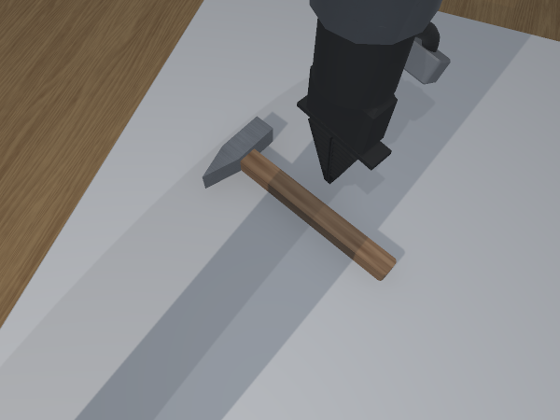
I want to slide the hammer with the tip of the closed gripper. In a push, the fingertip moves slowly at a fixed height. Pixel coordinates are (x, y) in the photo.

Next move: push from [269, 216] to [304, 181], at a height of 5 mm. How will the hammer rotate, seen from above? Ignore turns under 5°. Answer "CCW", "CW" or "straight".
CCW
